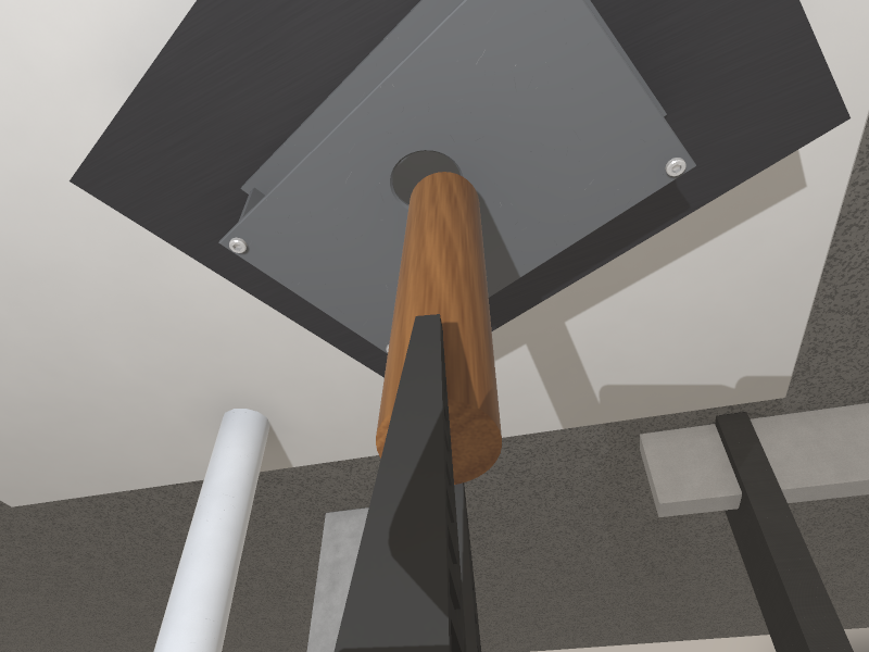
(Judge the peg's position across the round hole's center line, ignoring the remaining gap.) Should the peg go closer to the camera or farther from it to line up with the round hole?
Closer
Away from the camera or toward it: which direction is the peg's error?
Away from the camera.
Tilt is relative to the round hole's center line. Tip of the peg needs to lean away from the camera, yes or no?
No
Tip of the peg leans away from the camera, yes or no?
Yes
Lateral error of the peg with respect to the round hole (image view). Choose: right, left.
Right
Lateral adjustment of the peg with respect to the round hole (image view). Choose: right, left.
Left
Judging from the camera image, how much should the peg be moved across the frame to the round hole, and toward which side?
6.2 mm toward the left
